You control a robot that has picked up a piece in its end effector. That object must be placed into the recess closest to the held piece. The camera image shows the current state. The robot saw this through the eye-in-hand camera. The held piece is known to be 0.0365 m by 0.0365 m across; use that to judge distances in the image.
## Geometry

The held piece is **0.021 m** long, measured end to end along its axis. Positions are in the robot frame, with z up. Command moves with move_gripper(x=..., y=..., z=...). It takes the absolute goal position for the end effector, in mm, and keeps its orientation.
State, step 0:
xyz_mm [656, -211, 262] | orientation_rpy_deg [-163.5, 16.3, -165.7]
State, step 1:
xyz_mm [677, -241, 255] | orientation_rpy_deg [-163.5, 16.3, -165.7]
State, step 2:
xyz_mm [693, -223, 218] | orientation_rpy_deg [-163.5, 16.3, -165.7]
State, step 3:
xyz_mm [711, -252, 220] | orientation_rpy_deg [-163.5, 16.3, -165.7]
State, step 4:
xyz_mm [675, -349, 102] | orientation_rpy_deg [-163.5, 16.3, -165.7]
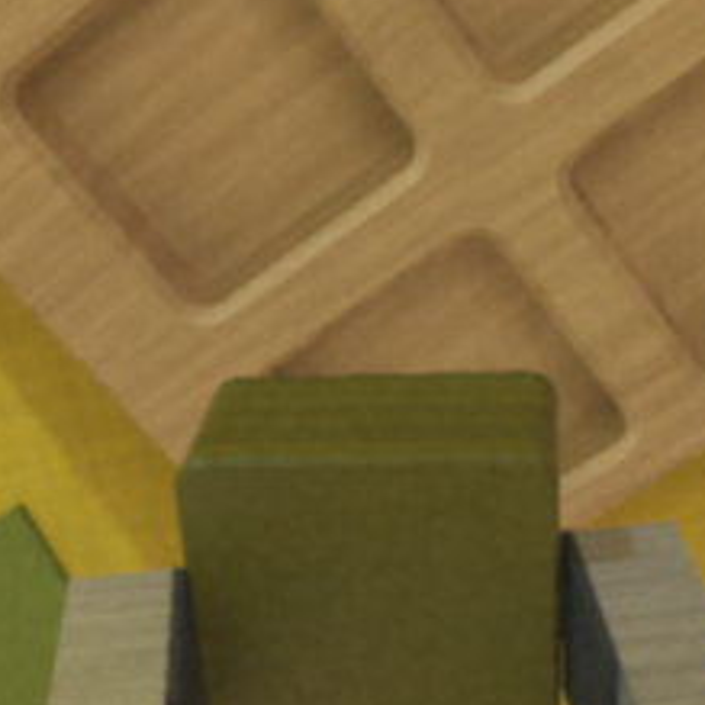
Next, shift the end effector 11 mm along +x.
move_gripper(x=686, y=-349, z=102)
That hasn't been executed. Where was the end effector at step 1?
[677, -241, 255]
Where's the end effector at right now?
[675, -349, 102]
